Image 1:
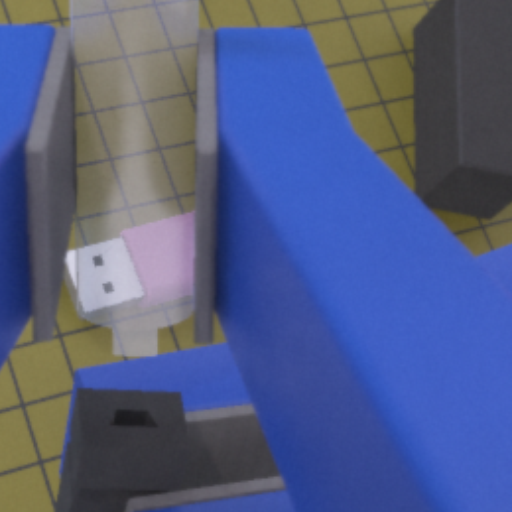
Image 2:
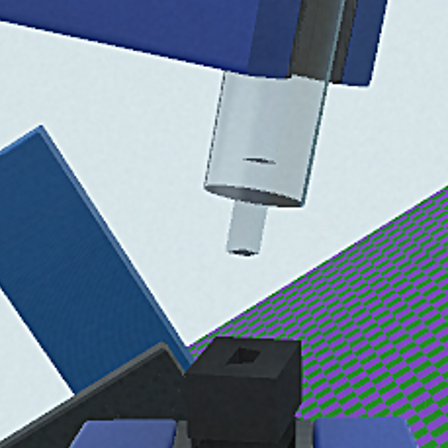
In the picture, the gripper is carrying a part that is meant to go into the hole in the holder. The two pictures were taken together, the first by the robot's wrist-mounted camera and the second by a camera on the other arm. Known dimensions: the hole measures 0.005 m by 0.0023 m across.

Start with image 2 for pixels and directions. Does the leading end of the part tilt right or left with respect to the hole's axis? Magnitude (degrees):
12° left
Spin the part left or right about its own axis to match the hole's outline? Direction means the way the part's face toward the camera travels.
Right
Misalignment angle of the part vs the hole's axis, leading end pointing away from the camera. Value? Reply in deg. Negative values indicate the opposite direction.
-5
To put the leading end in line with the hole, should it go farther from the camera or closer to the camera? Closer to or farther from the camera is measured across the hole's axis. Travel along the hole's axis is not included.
Closer
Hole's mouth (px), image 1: (133, 418)
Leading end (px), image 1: (135, 351)
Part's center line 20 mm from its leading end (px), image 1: (134, 163)
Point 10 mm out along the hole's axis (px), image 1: (148, 343)
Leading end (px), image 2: (243, 252)
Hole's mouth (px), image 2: (244, 356)
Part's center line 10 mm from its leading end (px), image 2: (265, 136)
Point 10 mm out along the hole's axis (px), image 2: (241, 244)
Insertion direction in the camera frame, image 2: [0.01, 0.91, 0.41]
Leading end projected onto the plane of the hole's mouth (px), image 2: (246, 352)
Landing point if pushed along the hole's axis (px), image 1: (121, 418)
